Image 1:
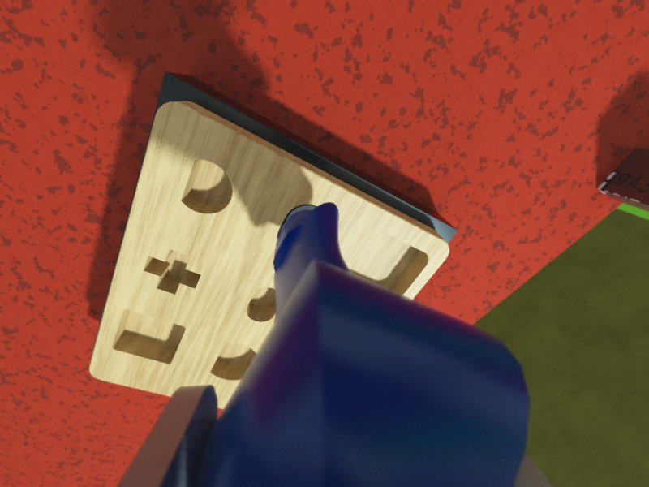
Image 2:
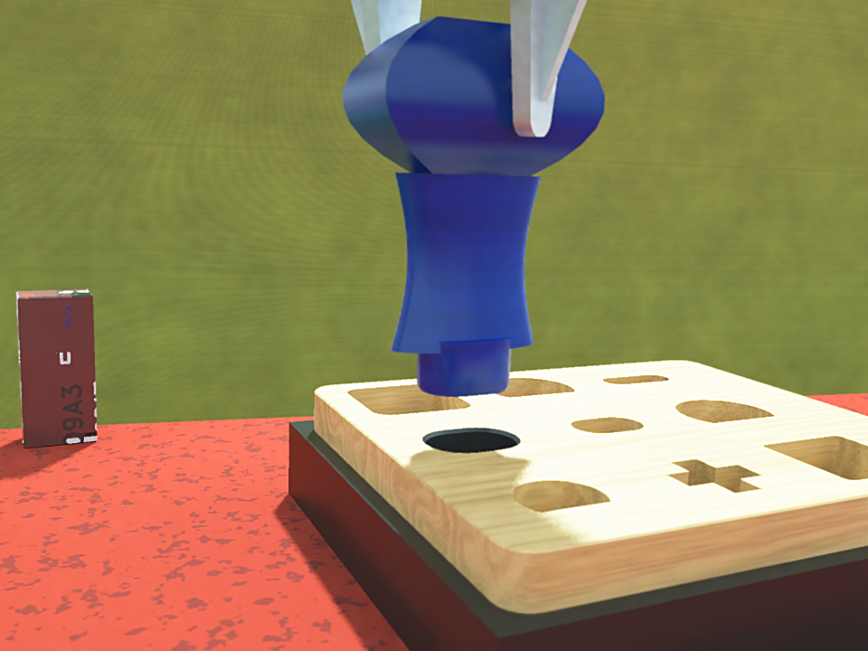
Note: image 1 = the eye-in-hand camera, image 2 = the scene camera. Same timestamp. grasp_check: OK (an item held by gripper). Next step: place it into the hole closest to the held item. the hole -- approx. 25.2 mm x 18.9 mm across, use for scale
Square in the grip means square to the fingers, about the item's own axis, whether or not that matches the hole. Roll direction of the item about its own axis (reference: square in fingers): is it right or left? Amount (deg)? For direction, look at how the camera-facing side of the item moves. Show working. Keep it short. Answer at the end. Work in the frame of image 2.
Across its leading end, its midline runs from x=422, y=391 to x=502, y=384
Square in the fingers, that would run from x=437, y=396 to x=486, y=379
So it's rolled about 30° left
Answer: left, 30°
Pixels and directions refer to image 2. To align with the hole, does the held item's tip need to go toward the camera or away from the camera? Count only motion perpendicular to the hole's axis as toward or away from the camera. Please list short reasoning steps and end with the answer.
Image 2: leading end at x=462, y=387, hole at x=471, y=439
Image 1: leading end at x=304, y=238, hole at x=304, y=233
Let g be the gap along the axis, d the offset away from image 2's camera, and s the offset to the right in image 2
s ≈ -2.9 mm
In image 2 it looks 13.3 mm out along the axis: 0.95 g + 0.3 d = 13.3
In image 1 it looks 2.0 mm out along the axis: 0.43 g + 0.74 d + 0.51 s = 2.0
Solving: g = 15.3 mm, d = -4.2 mm
Answer: away
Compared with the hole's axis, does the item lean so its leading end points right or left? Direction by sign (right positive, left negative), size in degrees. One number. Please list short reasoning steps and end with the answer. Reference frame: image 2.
Leading end at x=462, y=387
50 mm back along its center line: x=469, y=193
If it were straight, that would be at x=471, y=194
The difference has a component of 1.4 px left
At about 3.99 px/mm, that's 1.4 / 3.99 = 0.4 mm
Its rear end leans asin(0.4 / 50) = 0° that way
Answer: 0
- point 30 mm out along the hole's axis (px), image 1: x=305, y=270
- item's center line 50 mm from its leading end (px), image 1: x=308, y=337
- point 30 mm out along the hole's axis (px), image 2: x=476, y=329
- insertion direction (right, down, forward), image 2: [-0.03, 0.99, 0.16]
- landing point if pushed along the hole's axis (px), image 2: x=460, y=443
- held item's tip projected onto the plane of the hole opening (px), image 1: x=303, y=222
